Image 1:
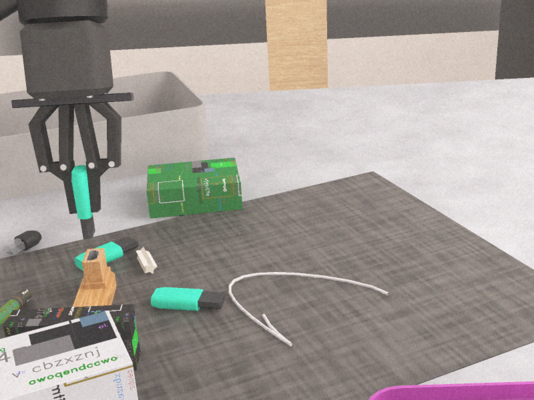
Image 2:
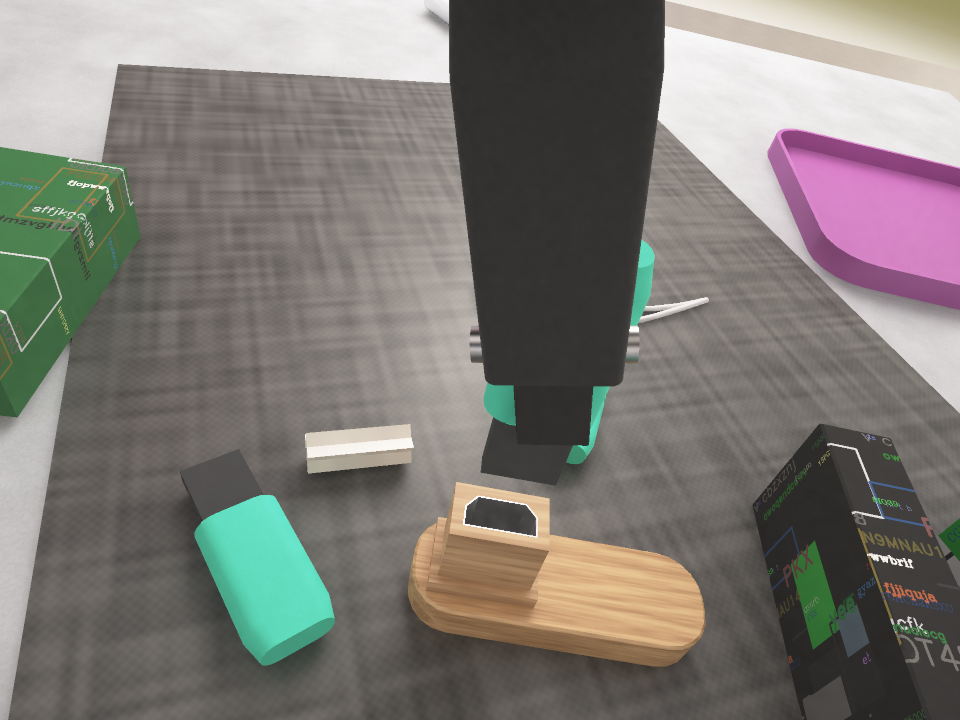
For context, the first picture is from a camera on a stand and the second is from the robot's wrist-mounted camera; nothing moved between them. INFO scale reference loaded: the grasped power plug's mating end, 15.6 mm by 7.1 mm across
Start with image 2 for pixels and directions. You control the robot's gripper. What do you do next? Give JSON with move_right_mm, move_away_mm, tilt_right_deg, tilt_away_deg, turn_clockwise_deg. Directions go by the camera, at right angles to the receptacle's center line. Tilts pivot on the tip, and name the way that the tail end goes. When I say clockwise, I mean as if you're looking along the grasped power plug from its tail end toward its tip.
{"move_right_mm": 0.1, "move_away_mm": 0.1, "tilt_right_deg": 1, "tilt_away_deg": 0, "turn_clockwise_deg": 0}
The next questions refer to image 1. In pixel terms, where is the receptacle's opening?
(93, 255)
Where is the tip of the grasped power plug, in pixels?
(89, 234)
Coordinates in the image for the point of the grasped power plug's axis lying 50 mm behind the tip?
(80, 175)
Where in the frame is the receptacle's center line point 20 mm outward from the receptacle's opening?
(89, 232)
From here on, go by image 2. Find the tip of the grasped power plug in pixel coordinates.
(518, 466)
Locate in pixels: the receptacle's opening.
(501, 515)
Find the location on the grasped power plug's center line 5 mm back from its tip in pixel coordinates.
(523, 451)
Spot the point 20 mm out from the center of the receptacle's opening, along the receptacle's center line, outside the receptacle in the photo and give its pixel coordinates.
(520, 462)
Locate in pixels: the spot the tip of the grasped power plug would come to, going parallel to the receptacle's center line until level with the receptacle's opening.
(500, 515)
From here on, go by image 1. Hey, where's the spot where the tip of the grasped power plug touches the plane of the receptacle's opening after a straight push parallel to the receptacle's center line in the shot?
(93, 255)
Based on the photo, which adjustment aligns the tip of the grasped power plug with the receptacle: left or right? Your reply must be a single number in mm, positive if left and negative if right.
0.0
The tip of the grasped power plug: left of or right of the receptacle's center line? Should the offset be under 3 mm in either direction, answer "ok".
ok
